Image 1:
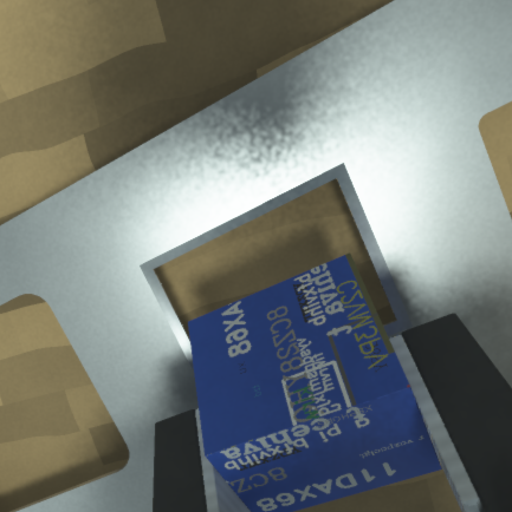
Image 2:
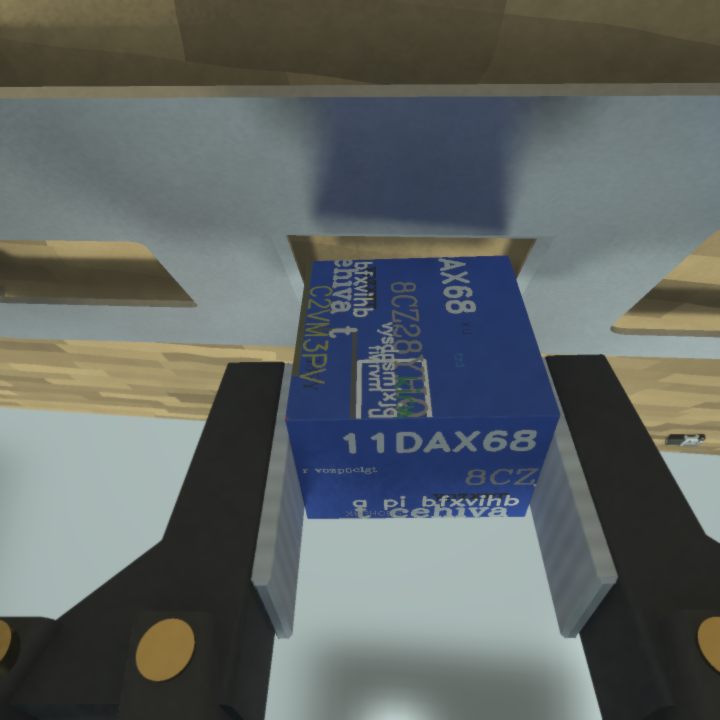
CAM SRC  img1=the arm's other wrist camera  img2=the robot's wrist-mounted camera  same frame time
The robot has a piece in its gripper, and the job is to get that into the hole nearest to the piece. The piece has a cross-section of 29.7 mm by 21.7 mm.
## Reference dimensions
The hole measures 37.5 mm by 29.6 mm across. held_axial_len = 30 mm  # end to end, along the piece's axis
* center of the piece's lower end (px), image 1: [286, 328]
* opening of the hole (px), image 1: [272, 295]
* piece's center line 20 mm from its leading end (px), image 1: [310, 410]
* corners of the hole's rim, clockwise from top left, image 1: [152, 270], [337, 178], [398, 321], [216, 396]
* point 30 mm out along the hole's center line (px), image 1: [282, 339]
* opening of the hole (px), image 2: [406, 284]
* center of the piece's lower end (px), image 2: [405, 314]
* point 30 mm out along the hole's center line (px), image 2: [402, 455]
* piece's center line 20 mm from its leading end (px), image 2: [413, 408]
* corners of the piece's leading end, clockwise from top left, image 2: [307, 260], [508, 254], [489, 359], [321, 363]
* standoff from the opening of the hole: 8 mm
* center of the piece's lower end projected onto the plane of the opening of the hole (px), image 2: [407, 271]
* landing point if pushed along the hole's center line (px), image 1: [283, 317]
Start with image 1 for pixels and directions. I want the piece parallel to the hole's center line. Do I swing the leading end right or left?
right
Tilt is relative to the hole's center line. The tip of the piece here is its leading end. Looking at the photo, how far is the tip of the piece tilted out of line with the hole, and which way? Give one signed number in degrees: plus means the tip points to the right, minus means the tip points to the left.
-10°
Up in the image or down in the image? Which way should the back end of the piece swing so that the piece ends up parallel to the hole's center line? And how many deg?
26 degrees up
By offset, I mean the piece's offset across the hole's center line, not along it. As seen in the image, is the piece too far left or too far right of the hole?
Too far right
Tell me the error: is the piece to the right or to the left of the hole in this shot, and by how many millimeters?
To the right, 2 millimeters
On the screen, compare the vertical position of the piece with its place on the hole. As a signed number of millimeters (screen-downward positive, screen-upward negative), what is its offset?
+4 mm
